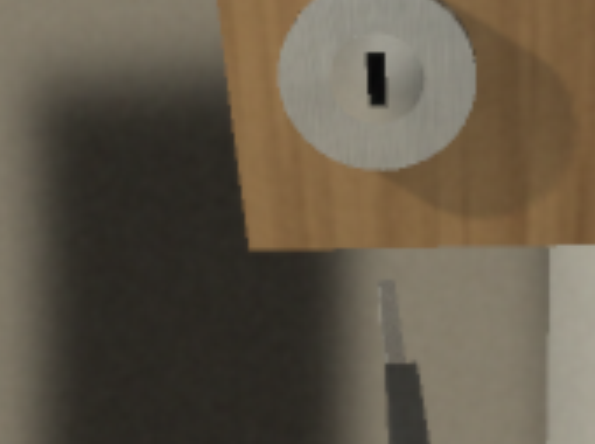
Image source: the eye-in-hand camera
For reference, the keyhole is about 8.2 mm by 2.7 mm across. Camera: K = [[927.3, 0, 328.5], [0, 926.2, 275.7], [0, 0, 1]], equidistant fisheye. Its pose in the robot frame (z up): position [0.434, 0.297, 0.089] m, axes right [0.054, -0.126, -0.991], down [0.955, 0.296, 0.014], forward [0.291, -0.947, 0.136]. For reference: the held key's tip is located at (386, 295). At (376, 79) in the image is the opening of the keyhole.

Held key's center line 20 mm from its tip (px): (395, 371)
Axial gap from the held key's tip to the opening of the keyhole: 17.0 mm
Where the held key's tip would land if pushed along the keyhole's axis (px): (392, 239)
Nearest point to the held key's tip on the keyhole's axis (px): (368, 119)

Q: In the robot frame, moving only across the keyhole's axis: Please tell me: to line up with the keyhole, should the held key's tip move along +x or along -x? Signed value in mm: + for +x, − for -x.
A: -25.4

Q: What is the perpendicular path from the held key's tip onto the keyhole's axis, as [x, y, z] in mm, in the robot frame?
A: [-25.4, 5.6, 1.0]

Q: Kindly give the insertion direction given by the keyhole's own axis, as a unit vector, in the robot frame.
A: [-0.22, -0.98, 0.00]

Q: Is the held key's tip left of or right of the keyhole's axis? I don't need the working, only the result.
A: Right

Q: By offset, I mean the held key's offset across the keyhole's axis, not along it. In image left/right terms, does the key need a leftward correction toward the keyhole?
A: Yes

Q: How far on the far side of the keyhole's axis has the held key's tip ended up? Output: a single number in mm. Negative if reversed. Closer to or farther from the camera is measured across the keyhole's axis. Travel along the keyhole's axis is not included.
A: 25.3

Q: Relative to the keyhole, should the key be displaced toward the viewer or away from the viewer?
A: Toward the viewer

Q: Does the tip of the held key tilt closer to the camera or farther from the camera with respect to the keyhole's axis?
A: Farther
